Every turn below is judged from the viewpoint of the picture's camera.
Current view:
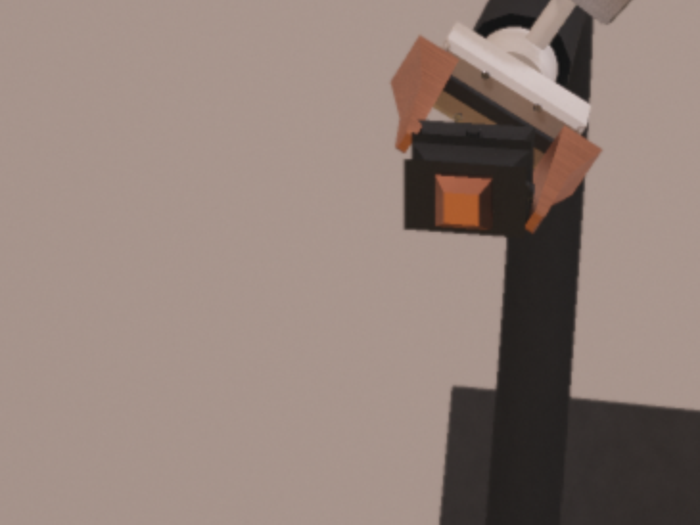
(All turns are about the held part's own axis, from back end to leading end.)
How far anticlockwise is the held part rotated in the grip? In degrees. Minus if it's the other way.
30
